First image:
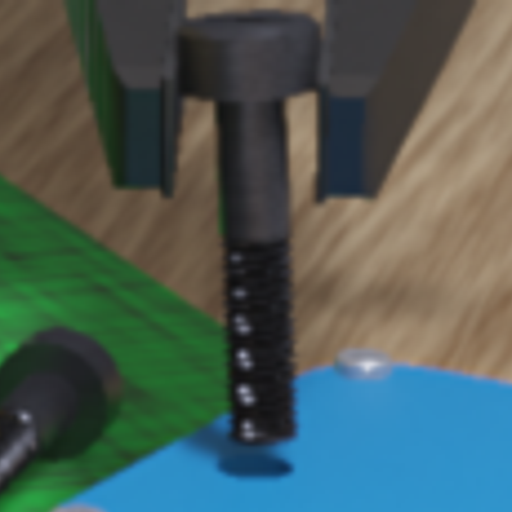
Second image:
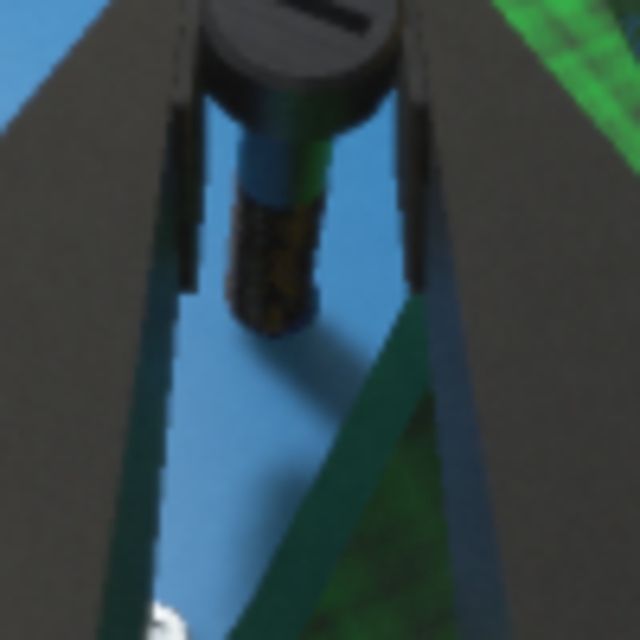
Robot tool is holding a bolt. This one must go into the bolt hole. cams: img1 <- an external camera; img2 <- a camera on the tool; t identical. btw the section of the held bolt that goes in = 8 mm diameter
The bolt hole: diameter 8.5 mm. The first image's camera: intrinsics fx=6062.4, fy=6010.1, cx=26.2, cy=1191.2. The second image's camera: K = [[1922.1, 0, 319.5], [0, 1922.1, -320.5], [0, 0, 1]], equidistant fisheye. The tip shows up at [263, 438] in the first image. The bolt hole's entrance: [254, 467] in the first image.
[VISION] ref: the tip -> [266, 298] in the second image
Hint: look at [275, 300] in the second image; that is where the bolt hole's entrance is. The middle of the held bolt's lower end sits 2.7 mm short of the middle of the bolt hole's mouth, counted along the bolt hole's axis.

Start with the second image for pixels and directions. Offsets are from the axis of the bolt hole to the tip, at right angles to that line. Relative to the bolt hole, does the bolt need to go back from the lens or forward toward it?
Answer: Back from the lens, 1.6 mm.

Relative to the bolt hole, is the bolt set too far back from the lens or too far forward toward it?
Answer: Too far forward toward the lens, 1.6 mm.

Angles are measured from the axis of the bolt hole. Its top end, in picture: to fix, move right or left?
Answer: left

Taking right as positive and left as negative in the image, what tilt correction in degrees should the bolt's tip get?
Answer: 4.3°

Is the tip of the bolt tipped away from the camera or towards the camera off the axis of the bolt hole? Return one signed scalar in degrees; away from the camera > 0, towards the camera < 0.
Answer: 5.6

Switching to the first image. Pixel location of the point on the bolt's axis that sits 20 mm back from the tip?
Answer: [256, 254]

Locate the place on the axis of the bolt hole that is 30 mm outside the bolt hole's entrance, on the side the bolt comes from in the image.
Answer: [264, 196]

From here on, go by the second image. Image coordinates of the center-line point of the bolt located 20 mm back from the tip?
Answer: [281, 183]

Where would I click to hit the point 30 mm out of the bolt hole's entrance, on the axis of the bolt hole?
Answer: [270, 93]

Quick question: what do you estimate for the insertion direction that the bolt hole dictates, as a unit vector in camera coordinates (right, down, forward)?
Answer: [0.00, 0.80, 0.60]

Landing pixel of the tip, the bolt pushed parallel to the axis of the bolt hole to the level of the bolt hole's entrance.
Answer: [267, 314]

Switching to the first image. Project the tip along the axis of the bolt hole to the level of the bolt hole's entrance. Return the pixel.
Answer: [262, 462]

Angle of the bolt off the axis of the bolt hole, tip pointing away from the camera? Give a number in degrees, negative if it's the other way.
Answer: -5.7
